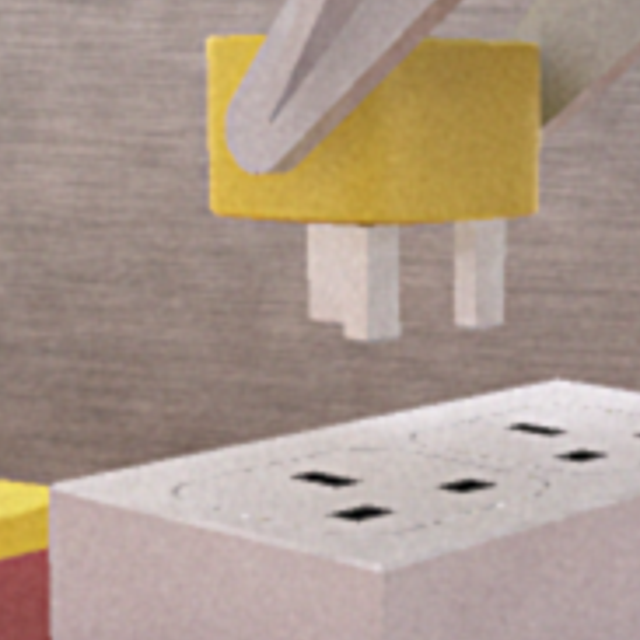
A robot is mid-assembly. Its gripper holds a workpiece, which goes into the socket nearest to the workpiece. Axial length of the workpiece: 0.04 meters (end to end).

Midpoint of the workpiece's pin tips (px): (377, 326)
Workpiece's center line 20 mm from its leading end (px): (376, 184)
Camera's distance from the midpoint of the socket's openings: 27.2 cm
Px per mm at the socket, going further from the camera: 1.7
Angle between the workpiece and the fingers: 47°
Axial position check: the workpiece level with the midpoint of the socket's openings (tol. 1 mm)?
No
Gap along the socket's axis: 22 mm
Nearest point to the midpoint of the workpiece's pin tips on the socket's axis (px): (366, 333)
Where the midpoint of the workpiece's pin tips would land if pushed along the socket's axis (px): (375, 478)
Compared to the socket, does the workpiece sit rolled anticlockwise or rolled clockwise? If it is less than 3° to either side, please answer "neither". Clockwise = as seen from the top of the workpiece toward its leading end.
neither
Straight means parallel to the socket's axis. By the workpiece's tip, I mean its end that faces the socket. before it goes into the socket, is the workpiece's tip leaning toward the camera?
yes
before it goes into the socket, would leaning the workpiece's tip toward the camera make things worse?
yes
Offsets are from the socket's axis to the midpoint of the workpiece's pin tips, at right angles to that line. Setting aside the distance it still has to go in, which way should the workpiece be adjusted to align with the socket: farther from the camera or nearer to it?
Nearer
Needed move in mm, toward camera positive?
6 mm
